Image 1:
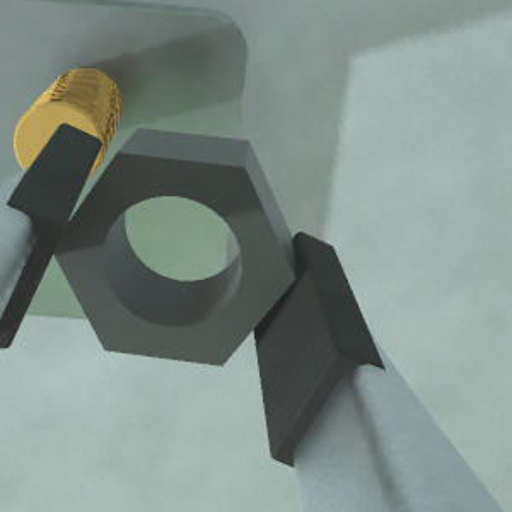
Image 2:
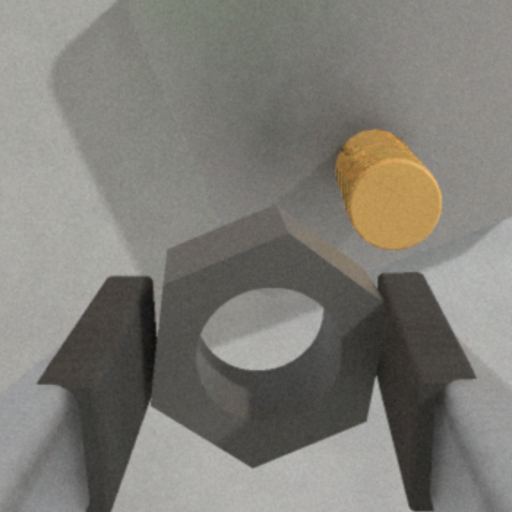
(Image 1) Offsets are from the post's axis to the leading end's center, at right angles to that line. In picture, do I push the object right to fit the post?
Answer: No

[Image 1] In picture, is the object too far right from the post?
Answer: Yes

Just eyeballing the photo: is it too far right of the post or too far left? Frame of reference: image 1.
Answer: It's too far right.

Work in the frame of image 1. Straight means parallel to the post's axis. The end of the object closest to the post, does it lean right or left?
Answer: It leans right.

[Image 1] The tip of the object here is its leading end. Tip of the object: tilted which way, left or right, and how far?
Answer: 6° to the right
